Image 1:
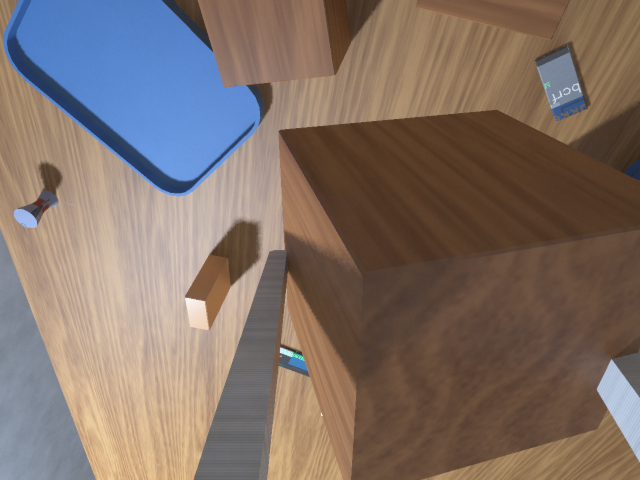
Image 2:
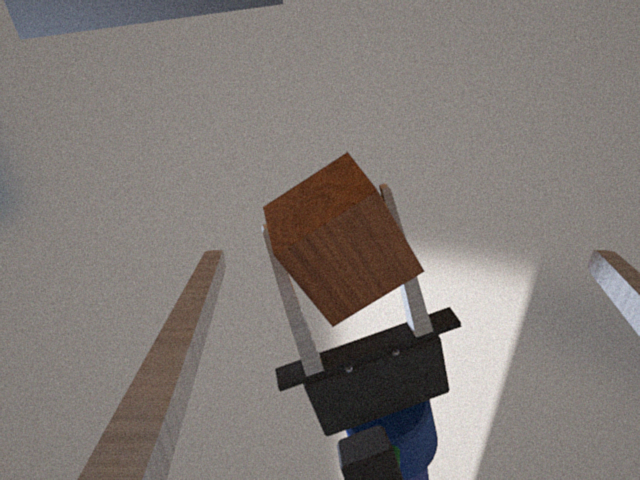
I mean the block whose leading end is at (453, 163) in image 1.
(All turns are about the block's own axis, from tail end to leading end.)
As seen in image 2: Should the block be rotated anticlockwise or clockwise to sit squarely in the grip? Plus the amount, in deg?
16 degrees clockwise
